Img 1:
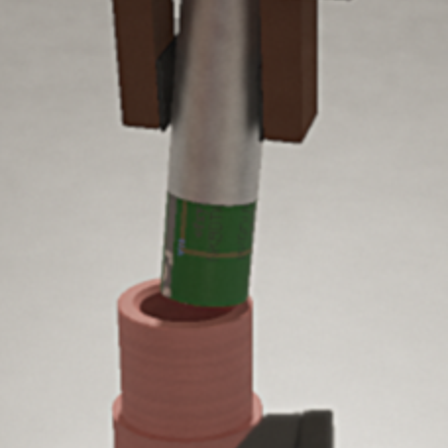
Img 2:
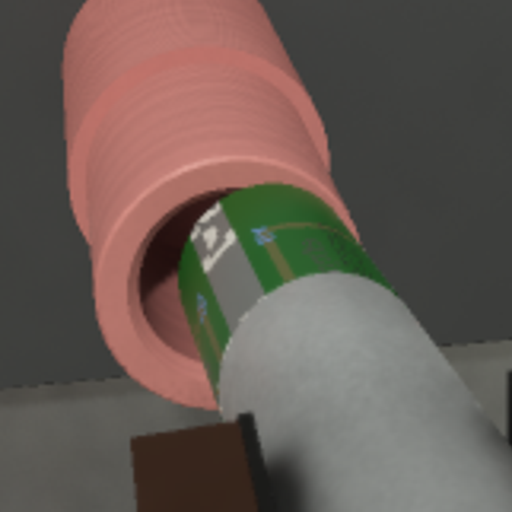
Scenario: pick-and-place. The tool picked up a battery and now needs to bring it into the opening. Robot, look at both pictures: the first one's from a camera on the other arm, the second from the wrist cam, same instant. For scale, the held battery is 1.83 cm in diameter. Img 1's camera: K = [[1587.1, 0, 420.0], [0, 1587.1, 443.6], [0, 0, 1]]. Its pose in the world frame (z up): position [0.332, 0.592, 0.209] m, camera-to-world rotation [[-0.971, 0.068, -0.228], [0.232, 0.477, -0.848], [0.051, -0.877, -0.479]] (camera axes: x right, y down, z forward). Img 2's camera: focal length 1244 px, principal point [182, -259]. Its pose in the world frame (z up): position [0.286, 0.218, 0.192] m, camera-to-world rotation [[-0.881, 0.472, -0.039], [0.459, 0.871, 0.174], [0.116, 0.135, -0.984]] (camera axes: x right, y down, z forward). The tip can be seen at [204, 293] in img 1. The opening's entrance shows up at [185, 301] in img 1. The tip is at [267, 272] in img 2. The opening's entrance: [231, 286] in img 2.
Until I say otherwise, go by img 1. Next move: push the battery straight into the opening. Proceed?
No. Tilt the battery's back end 5° to the left and 6° toward the viewer, pivoting on its tip. Shift the battery 4 mm to the left and 1 mm toward the viewer. Then guide it straight in.

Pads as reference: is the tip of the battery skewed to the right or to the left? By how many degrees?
left, 3°
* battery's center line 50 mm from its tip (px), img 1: [224, 47]
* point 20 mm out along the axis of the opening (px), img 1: [183, 208]
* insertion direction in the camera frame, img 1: [-0.05, 0.88, 0.48]
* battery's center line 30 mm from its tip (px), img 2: [356, 439]
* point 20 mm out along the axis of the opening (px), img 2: [267, 418]
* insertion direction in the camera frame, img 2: [-0.12, -0.14, 0.98]
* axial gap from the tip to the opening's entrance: 1 mm
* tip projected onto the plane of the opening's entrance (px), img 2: [264, 265]
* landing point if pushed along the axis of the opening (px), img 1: [204, 299]
